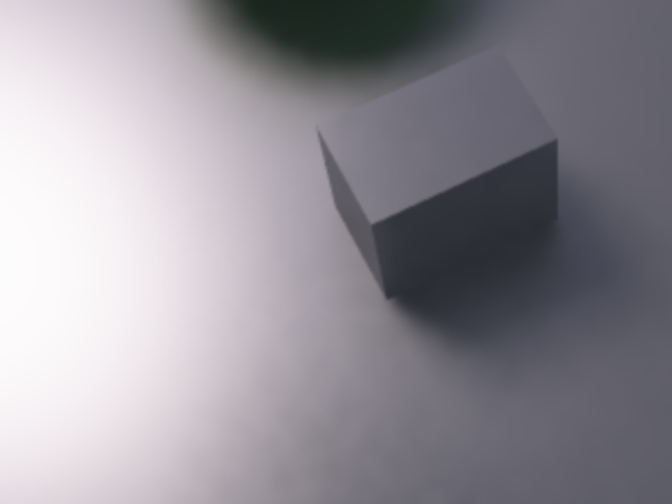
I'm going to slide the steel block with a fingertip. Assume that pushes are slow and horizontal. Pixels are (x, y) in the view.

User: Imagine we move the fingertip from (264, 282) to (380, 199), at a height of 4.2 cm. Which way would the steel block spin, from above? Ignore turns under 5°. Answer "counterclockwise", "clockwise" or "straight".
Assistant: straight
